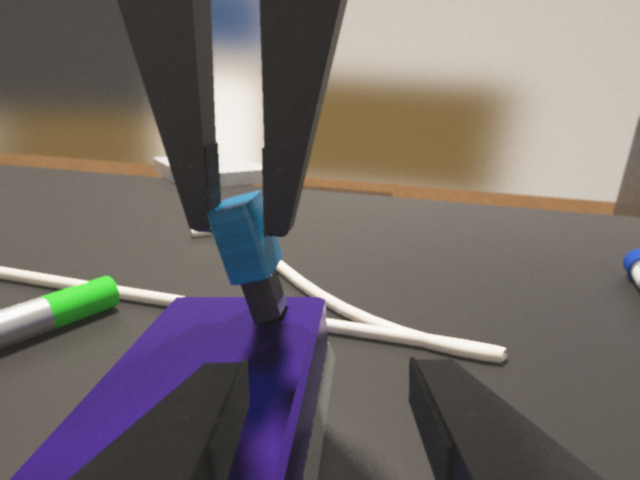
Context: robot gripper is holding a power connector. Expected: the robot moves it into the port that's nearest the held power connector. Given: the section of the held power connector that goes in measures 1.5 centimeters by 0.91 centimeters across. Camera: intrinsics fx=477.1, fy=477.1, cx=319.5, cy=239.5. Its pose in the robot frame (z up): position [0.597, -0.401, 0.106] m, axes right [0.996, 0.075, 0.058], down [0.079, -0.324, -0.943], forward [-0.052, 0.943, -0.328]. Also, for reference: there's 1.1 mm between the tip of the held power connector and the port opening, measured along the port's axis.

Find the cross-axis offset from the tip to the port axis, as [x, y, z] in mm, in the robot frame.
[0.0, 0.9, 0.0]

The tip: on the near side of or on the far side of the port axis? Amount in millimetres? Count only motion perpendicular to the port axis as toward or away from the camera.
Near side, 1 mm

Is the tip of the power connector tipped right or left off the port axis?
Right

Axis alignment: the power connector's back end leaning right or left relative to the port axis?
Left

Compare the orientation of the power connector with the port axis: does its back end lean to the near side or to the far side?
Far side

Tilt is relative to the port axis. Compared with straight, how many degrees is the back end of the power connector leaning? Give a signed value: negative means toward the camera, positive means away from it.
+3.4°

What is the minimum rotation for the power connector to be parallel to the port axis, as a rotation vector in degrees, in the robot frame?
[1, 13, 0]
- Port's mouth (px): (272, 313)
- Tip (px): (271, 311)
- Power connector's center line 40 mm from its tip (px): (236, 204)
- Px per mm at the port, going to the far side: 1.3
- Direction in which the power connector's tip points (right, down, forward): [0.27, 0.92, 0.28]
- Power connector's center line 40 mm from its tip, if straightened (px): (261, 201)
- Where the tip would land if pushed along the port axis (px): (272, 314)
